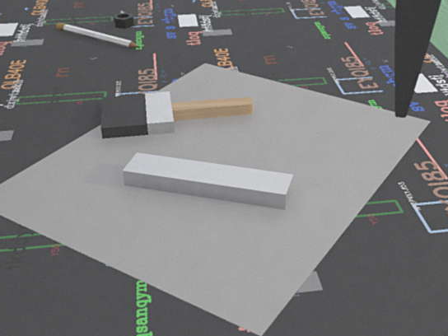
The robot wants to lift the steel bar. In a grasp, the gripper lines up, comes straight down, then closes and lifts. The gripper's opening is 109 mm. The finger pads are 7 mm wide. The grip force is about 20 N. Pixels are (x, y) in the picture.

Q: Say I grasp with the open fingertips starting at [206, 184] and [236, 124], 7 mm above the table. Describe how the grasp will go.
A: A finger hits the steel bar on the way in.
